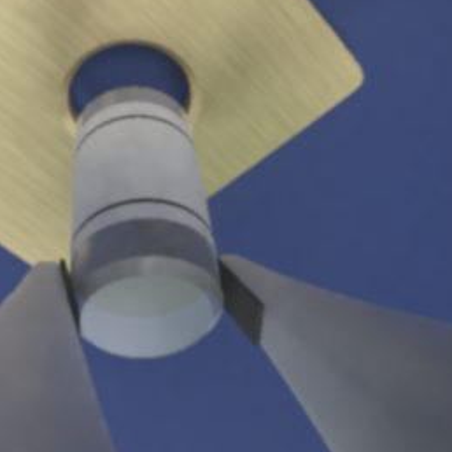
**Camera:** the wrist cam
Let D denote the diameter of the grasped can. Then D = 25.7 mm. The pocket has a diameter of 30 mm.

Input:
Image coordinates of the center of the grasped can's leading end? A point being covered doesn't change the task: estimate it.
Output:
[132, 131]

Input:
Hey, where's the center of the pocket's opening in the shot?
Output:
[130, 103]

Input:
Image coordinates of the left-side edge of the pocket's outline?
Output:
[67, 109]

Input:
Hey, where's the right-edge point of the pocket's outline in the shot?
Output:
[192, 98]

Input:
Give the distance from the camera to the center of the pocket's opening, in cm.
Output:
15.4 cm

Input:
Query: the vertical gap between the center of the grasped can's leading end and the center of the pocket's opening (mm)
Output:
11.8 mm

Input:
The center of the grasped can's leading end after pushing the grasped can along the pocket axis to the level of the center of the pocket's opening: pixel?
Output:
[129, 103]

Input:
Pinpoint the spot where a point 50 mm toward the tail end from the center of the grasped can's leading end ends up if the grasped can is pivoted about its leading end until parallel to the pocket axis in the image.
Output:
[144, 305]

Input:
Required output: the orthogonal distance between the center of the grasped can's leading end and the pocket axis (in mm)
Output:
0.1 mm
